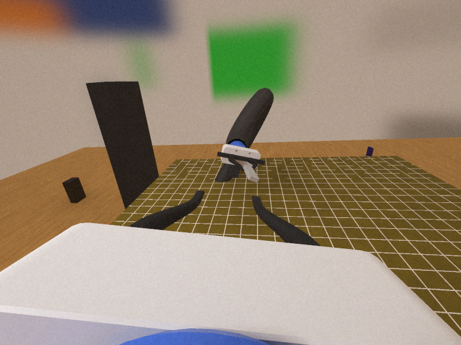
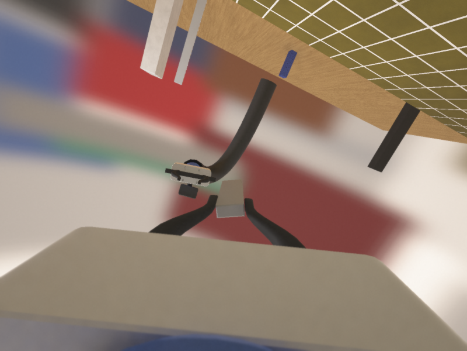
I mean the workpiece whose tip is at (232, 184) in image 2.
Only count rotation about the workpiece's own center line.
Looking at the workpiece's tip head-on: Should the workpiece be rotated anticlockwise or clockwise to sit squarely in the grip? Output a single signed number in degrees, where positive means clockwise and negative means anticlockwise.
-10
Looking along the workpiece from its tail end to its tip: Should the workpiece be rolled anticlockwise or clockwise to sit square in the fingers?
Clockwise
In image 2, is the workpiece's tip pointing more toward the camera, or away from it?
Away
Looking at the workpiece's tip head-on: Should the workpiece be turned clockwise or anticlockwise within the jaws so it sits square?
Anticlockwise
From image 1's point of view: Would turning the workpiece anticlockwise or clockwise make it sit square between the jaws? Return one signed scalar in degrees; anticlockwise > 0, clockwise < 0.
10
